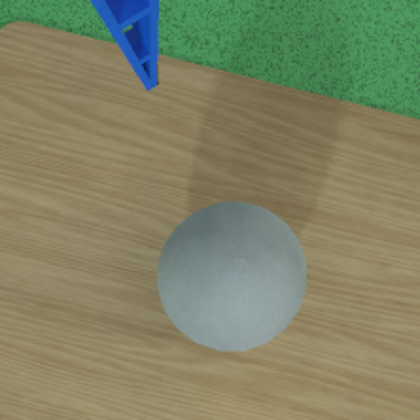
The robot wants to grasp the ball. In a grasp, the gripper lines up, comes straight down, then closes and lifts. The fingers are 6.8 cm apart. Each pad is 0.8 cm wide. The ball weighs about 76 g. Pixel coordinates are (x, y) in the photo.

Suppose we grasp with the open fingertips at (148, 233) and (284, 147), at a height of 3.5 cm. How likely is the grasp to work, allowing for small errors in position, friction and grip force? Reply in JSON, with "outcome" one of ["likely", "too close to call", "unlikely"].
{"outcome": "unlikely"}
